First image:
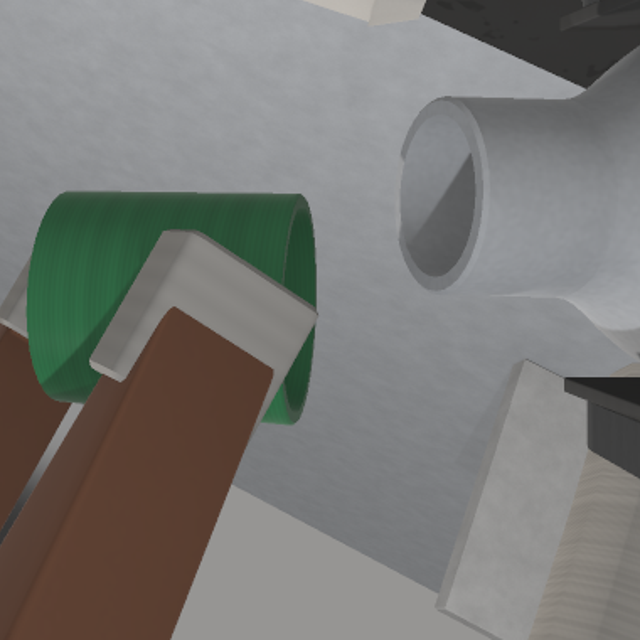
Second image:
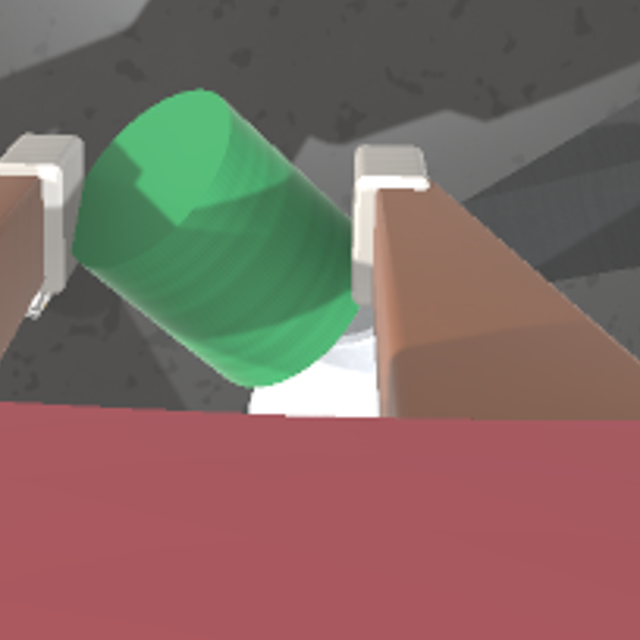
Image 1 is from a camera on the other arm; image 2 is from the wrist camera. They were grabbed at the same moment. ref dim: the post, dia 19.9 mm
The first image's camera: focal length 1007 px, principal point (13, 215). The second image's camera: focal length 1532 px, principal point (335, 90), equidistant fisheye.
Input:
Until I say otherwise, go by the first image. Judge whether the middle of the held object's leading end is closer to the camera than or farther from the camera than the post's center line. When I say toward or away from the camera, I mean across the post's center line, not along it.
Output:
Farther
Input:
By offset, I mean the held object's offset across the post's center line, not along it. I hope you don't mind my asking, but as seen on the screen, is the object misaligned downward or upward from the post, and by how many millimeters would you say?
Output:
Downward, 11.8 mm
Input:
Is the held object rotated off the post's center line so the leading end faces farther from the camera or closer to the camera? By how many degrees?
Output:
27° closer
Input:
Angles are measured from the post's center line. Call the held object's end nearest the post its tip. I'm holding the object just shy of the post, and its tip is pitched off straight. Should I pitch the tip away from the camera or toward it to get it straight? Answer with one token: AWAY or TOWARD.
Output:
AWAY
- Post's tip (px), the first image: (434, 195)
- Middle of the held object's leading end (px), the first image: (300, 308)
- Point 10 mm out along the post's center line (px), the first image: (336, 193)
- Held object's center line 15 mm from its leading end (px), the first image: (160, 300)
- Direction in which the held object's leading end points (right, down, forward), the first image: [0.91, 0.02, -0.42]
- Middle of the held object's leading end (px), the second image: (291, 301)
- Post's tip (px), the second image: (344, 286)
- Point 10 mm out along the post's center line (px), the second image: (331, 235)
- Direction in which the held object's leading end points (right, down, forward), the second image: [0.60, 0.60, 0.53]
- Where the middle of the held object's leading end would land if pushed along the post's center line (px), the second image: (309, 362)
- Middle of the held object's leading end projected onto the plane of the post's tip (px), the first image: (413, 310)
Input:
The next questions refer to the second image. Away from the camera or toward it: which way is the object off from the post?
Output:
toward
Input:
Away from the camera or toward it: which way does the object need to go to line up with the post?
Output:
away
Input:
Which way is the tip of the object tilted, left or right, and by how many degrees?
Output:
Right, 26 degrees
